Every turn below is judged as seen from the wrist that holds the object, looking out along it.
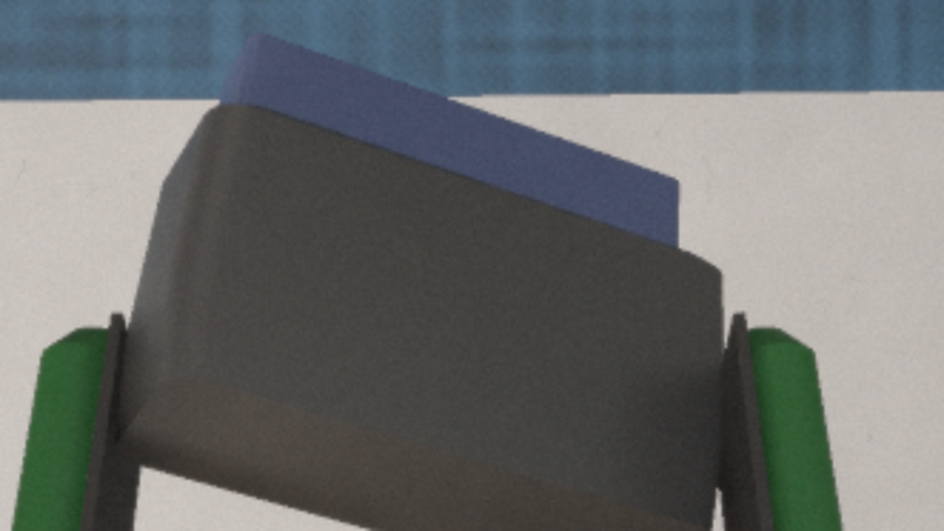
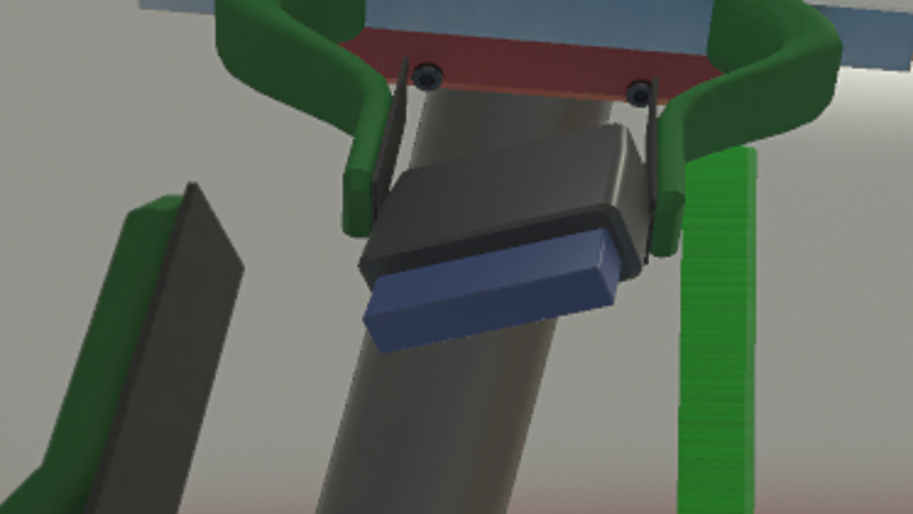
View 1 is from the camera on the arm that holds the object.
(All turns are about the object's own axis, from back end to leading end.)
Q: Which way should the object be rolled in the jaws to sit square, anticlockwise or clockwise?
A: Anticlockwise
